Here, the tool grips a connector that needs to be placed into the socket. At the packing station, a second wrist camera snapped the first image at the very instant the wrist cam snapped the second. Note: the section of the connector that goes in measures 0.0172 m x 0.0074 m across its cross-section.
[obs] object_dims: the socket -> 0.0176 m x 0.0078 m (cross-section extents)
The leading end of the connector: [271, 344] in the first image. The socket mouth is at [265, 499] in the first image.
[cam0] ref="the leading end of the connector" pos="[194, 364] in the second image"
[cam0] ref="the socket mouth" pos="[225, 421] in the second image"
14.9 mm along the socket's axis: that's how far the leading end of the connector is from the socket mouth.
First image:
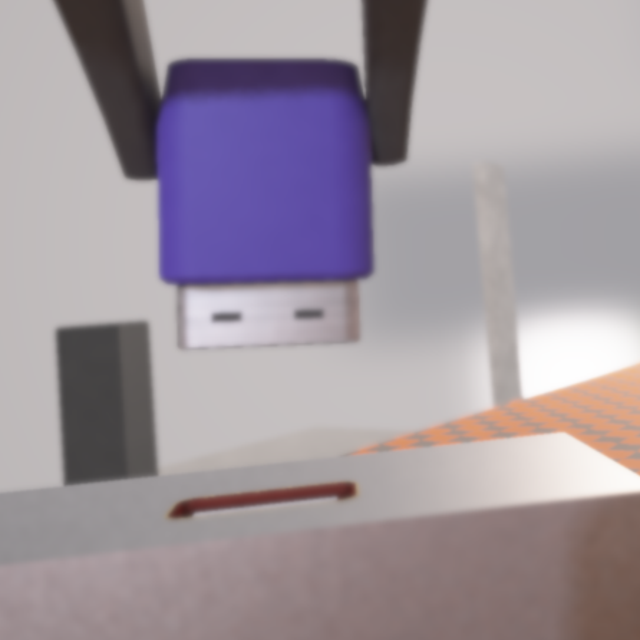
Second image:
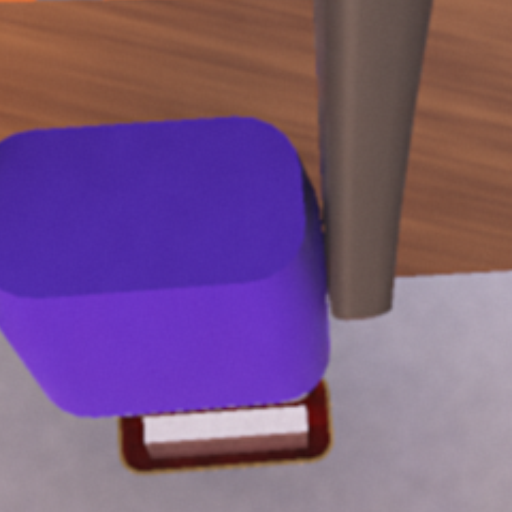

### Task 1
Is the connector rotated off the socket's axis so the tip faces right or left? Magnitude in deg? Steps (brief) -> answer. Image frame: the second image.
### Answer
Tip at [194, 364]
20 mm back along its center line: [157, 256]
If it were straight, that would be at [173, 255]
The difference has a component of 15.8 px left
At about 16.59 px/mm, that's 15.8 / 16.59 = 1.0 mm
Its top leans asin(1.0 / 20) = 3° that way, so its tip points right
Answer: 3° right

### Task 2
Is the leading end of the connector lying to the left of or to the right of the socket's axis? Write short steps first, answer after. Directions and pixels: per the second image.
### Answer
Tip at [194, 364], socket at [225, 421]
Gap along the axis ≈ 14.9 mm
Pushed straight in, it lands at [206, 421]
Its miss has a component of 19.1 px left
Scale that way ≈ 11.86 px/mm
Offset = 19.1 / 11.86 = 1.6 mm
Answer: left

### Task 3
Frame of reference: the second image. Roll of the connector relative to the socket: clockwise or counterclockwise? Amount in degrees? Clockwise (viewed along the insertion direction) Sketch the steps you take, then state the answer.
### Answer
Across its tip, its midline runs from [78, 373] to [309, 354]
Matched to the socket, that would run from [78, 373] to [309, 354]
So it's rolled about 0°
Answer: 0°
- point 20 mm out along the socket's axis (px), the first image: [251, 293]
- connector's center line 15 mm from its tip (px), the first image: [268, 192]
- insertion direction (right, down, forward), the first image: [0.08, 1.00, -0.05]
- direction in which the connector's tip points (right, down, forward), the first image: [0.03, 1.00, -0.06]
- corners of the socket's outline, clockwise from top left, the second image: [119, 385], [324, 371], [332, 457], [123, 473]
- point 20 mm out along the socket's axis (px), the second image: [213, 340]
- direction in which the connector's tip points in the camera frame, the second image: [-0.06, 0.27, 0.96]
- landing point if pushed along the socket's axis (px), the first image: [282, 497]
